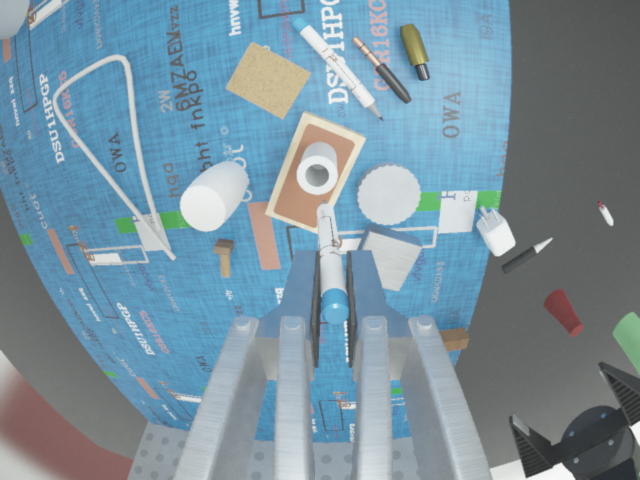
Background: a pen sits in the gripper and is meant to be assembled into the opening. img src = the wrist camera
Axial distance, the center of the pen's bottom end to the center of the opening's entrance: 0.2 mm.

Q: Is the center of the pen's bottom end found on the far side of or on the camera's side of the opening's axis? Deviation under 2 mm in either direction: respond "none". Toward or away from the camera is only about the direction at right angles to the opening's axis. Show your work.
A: Leading end at (324, 200), opening at (317, 175)
Gap along the axis ≈ 0.2 mm
Pushed straight in, it lands at (324, 200)
Its miss has a component of 24.0 px away from the camera
Scale that way ≈ 1.44 px/mm
Offset = 24.0 / 1.44 = 16.7 mm
Final answer: Far side
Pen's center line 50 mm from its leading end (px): (328, 237)
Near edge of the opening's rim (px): (318, 163)
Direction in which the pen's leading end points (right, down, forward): [-0.05, -0.50, 0.86]
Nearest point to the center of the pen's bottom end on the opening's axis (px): (317, 175)
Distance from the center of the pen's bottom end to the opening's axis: 17.8 mm
